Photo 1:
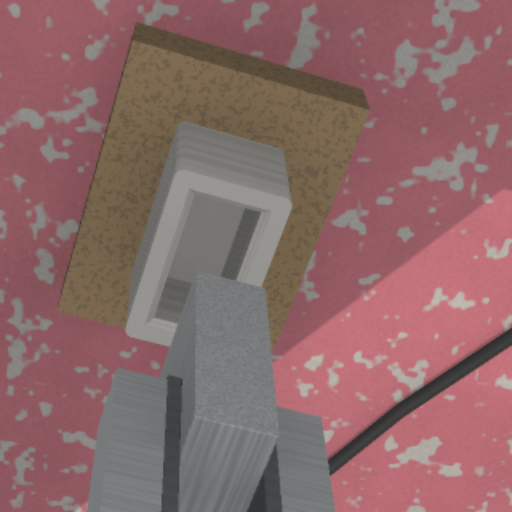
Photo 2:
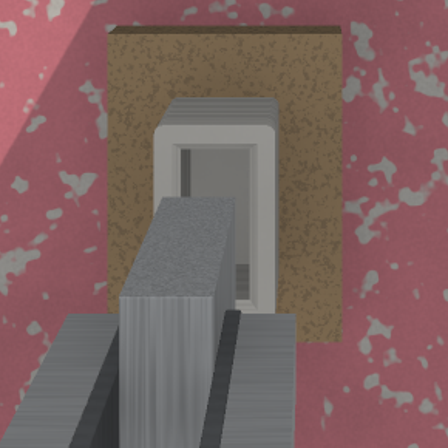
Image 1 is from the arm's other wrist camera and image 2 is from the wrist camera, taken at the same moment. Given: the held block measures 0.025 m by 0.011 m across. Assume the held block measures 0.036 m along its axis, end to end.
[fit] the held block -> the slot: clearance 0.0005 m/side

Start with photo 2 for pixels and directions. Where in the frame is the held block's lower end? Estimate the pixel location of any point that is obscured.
(199, 280)
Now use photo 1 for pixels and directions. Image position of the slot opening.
(206, 270)
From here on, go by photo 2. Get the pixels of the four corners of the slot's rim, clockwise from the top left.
(179, 151), (249, 151), (249, 302), (179, 302)
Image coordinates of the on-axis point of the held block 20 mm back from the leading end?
(182, 342)
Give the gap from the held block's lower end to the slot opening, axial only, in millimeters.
23
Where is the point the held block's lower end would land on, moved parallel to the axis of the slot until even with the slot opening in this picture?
(213, 226)
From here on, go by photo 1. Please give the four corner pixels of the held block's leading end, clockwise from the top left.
(196, 269), (265, 287), (216, 413), (152, 397)
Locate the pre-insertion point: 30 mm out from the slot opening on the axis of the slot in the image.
(206, 369)
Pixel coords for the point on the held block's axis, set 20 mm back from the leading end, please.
(207, 423)
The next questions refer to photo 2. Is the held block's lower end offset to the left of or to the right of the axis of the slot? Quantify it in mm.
0 mm
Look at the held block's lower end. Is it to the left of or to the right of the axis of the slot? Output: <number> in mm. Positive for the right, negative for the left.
0
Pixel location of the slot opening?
(214, 227)
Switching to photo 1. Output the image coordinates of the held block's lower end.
(207, 344)
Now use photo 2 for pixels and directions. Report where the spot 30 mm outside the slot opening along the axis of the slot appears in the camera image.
(195, 301)
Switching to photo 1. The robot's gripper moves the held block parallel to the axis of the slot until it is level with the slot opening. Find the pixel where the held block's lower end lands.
(206, 271)
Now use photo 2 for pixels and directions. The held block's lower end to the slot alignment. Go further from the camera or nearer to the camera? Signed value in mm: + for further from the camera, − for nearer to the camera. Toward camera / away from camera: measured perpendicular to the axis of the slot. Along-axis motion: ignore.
0
